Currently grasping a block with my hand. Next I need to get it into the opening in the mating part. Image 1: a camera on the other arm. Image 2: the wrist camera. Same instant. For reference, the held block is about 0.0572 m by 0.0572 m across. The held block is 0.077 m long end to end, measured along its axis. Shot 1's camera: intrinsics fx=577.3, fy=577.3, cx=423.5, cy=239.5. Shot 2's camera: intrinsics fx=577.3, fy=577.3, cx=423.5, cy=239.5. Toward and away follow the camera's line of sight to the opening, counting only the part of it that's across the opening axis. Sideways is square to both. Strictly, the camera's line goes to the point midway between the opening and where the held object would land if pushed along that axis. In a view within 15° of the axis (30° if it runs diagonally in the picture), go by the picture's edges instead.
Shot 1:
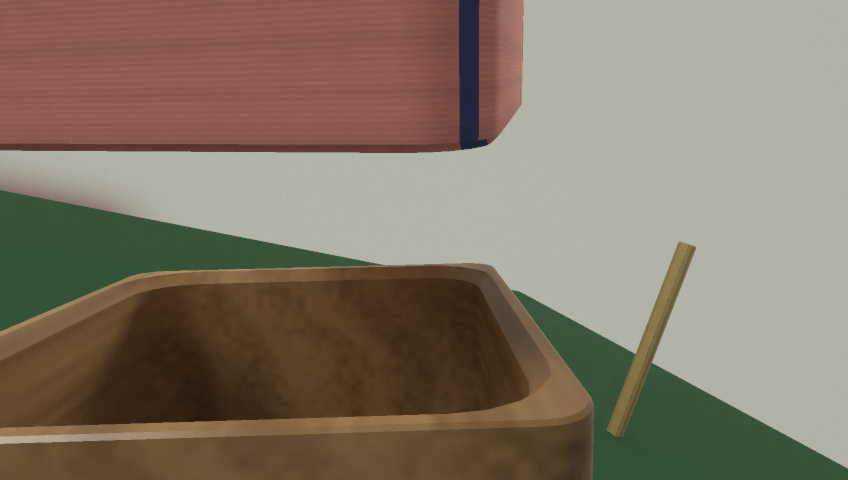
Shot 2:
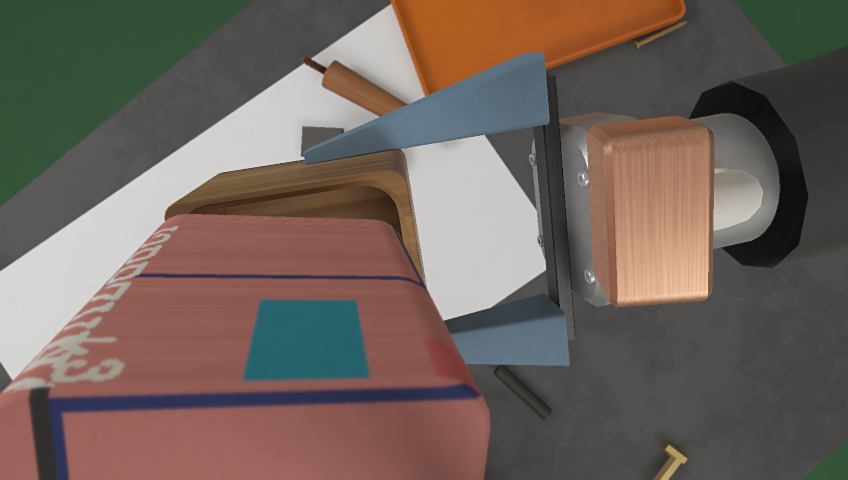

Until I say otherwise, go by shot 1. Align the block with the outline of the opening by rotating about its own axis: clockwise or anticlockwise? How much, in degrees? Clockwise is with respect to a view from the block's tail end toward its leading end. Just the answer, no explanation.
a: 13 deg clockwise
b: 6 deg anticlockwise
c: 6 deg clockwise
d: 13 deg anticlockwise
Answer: d
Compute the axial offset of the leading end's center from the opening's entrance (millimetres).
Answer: 25.7
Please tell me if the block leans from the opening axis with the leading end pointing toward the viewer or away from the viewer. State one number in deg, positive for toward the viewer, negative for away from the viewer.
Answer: -8
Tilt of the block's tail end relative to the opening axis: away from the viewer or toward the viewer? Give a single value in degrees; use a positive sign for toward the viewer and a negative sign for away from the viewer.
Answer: 8
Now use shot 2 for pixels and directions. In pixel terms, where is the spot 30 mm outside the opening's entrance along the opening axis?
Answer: [289, 348]
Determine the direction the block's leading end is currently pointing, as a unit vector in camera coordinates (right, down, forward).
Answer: [-0.18, -0.28, 0.94]
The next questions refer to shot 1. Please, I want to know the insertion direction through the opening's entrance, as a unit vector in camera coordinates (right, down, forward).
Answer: [0.02, 0.99, 0.14]
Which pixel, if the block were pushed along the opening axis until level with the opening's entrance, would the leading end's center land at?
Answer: [306, 310]
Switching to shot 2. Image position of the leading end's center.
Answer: [282, 327]
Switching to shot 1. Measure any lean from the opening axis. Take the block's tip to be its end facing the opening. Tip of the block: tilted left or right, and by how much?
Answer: Right by 2°
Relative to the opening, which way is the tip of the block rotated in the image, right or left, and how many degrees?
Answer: Right, 2 degrees
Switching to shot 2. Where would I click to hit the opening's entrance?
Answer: [308, 299]
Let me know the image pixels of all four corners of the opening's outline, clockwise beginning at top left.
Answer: [177, 216], [393, 182], [425, 373], [232, 402]
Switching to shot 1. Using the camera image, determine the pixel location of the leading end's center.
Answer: [296, 122]
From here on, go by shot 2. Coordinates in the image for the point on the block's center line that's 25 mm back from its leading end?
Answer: [277, 378]
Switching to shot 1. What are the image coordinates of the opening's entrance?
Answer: [275, 314]
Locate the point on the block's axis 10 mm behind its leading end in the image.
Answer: [290, 43]
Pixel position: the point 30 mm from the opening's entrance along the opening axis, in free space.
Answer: [261, 88]
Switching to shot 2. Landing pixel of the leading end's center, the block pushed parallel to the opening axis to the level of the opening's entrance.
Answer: [299, 287]
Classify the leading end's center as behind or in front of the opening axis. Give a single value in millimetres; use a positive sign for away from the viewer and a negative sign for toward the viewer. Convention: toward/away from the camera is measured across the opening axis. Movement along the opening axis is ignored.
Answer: -2.5
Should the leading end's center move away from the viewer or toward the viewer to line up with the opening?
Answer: away
